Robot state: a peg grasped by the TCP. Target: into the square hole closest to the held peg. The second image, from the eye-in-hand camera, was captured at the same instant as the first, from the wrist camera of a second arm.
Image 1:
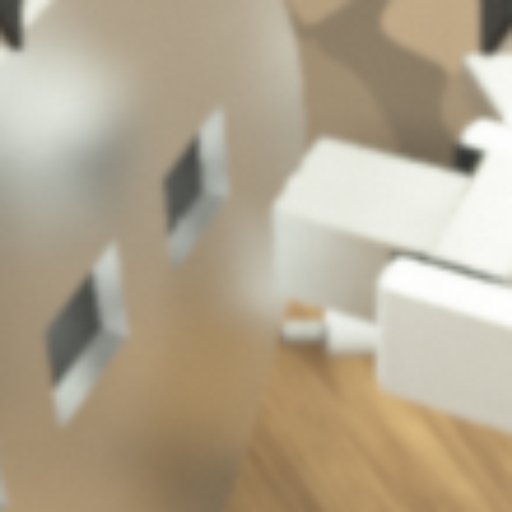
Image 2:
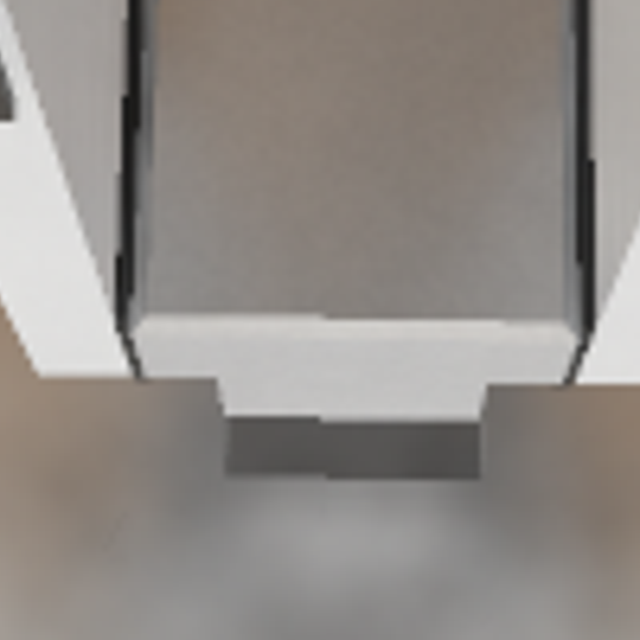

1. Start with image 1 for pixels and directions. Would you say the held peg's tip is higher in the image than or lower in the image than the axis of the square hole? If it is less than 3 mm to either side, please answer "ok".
ok

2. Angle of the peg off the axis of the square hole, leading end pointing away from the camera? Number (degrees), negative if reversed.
0

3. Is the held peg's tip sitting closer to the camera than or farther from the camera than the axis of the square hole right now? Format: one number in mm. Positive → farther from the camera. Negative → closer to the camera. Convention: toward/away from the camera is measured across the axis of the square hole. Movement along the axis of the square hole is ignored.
0.2

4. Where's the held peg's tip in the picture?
x=296, y=215

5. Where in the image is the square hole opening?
x=197, y=188

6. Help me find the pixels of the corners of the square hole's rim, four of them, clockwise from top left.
x=221, y=103, x=228, y=197, x=172, y=274, x=162, y=179

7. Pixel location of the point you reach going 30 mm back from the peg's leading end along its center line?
x=462, y=263

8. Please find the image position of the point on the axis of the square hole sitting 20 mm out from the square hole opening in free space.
x=300, y=218

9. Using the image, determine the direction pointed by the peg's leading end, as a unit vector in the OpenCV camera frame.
[-0.89, -0.25, 0.39]

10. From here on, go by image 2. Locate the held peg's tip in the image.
x=353, y=297

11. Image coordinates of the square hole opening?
x=356, y=353

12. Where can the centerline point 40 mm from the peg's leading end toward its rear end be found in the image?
x=357, y=130

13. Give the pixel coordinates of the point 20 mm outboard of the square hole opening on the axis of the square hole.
x=358, y=293

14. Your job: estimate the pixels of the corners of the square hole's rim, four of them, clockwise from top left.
x=231, y=228, x=483, y=233, x=483, y=481, x=225, y=476

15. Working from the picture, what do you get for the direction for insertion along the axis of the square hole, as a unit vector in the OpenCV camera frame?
[0.03, 0.17, 0.98]

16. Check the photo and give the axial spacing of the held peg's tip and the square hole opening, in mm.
19.2 mm

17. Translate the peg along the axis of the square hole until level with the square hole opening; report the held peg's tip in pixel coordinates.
x=351, y=354

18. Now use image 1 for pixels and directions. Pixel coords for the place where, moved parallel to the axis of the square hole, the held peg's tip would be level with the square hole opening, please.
x=198, y=186
